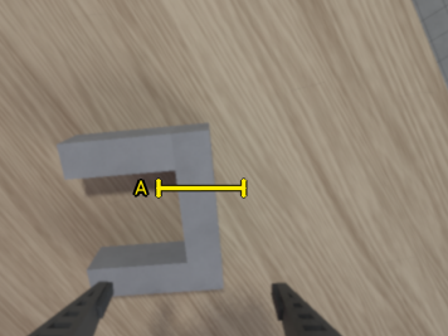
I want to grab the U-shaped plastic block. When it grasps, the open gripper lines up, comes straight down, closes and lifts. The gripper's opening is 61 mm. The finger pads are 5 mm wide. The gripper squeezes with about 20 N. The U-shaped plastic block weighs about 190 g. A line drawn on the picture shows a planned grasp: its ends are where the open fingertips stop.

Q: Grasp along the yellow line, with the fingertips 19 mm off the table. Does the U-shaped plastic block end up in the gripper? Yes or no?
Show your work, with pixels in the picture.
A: Open fingertips: [158, 188] and [243, 188]
Way in: clear.
The fingers overlap it by 14 mm from their tips.
Width at the pads: 24 mm
Once gripped, the pads press on it head-on.
Weight: about 190 g
Center of mass: [162, 210], 32 mm horizontally from the middle of where it's gripped
The pads can hold that.
Answer: Yes
